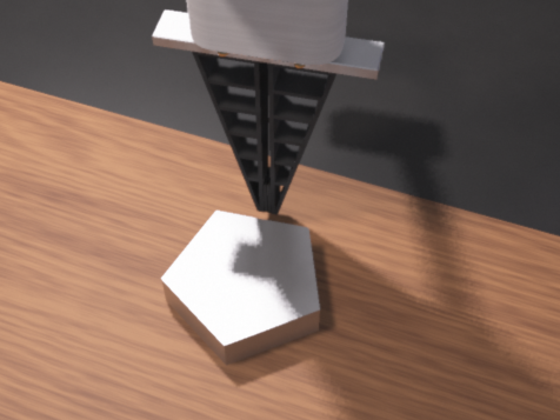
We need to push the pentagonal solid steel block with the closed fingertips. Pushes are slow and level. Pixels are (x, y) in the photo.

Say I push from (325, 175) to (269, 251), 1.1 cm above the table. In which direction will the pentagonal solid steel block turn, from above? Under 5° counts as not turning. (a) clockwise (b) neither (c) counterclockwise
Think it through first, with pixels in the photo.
In the photo, it goes mostly down.
The center of mass is at (246, 283).
The push's line passes through the center of mass.
Pushing down, through the center of mass, slides it with almost no turn.
Answer: b
